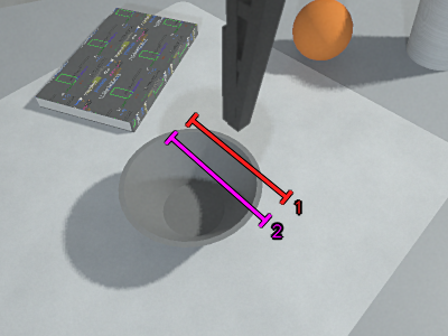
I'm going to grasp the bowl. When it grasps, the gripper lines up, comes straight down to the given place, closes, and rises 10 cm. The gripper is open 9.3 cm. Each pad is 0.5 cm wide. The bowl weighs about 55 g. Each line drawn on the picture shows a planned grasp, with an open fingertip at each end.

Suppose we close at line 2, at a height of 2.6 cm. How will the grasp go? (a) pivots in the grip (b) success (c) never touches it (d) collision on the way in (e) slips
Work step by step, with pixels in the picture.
Open fingertips: [171, 137] and [265, 220]
Way in: clear.
The fingers overlap it by 1.1 cm from their tips.
Width at the pads: 8.2 cm
Once gripped, the pads press on it about 15° from head-on.
Weight: about 55 g
Center of mass: [192, 198], 2.0 cm horizontally from the middle of where it's gripped
The pads can hold that.
Answer: b
